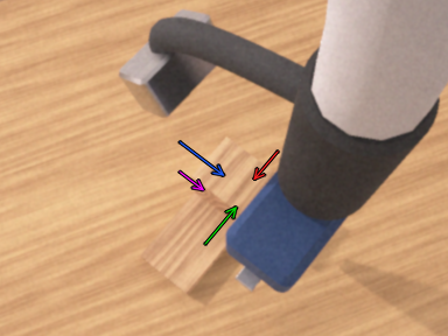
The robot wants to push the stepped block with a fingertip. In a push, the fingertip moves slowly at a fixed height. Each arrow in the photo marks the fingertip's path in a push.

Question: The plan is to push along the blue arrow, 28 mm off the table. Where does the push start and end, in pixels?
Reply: From [179, 142] to [223, 174]

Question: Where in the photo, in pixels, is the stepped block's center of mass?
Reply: [221, 203]

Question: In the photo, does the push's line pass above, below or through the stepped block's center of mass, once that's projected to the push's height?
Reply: Above it

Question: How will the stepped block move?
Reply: It slides, and turns clockwise by about 15° (seen from above).
